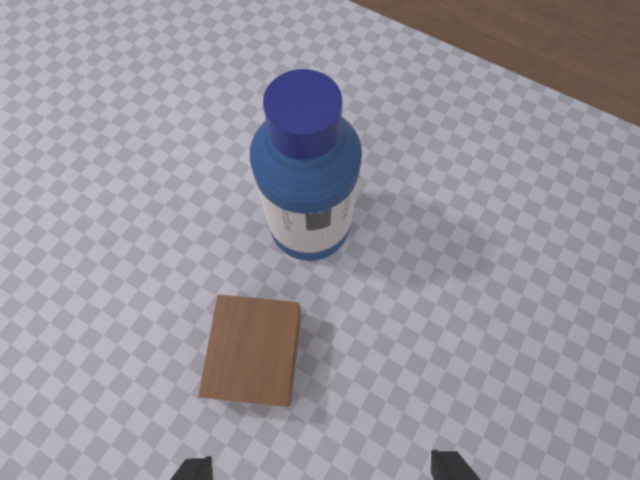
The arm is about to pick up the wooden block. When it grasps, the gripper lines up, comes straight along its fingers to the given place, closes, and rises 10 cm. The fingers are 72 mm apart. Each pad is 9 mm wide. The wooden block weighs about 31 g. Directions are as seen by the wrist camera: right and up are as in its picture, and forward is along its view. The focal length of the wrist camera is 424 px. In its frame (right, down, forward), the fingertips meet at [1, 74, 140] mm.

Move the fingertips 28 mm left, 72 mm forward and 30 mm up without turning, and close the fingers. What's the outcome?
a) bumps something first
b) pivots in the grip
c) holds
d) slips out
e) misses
c
